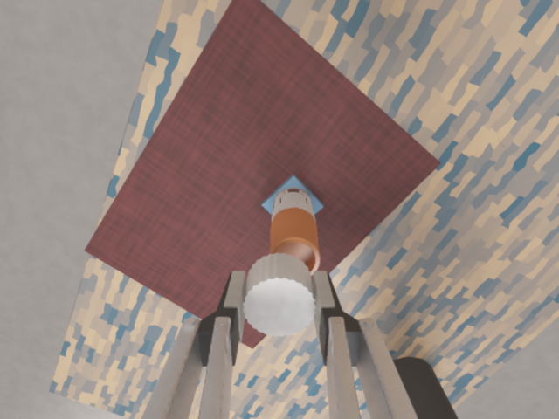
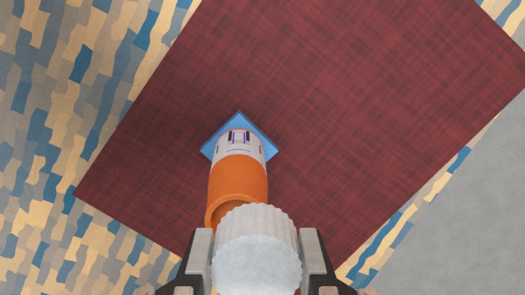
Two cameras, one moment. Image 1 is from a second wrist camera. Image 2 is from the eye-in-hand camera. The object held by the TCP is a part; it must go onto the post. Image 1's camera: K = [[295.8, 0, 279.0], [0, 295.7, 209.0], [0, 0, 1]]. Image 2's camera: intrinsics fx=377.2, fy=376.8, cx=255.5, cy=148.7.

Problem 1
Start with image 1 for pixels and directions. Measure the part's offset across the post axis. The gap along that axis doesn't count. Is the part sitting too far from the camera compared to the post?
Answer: Yes

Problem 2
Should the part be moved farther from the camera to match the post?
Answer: No

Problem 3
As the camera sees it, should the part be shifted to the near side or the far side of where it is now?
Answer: the near side

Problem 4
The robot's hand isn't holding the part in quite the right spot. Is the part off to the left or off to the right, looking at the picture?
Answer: It's off to the left.
